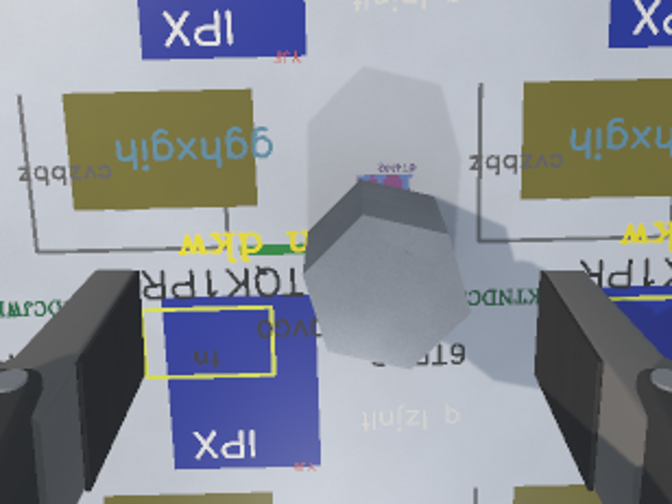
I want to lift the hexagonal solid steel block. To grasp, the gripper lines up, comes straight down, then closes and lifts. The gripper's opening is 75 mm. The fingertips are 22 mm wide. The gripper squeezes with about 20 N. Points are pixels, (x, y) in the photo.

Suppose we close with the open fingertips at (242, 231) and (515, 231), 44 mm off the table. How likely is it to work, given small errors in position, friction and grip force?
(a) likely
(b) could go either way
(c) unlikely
c
